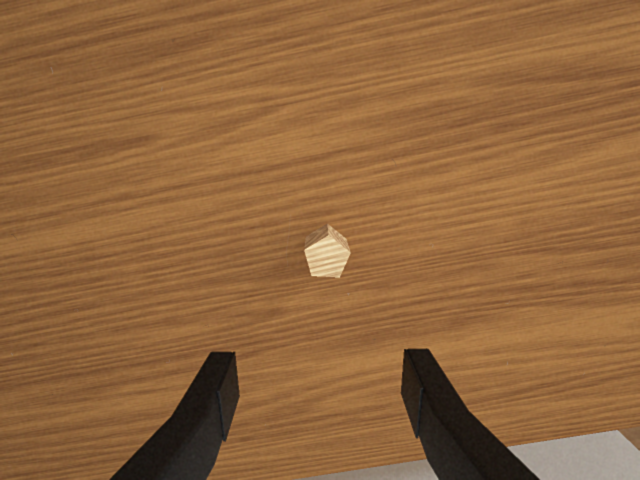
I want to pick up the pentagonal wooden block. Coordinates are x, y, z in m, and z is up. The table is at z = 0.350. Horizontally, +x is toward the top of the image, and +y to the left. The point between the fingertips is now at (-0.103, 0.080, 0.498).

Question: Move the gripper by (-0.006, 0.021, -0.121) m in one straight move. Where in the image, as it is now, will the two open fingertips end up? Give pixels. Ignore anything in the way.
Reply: (248, 271) and (333, 270)

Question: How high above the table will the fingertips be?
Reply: 0.027 m

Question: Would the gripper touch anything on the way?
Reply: Yes
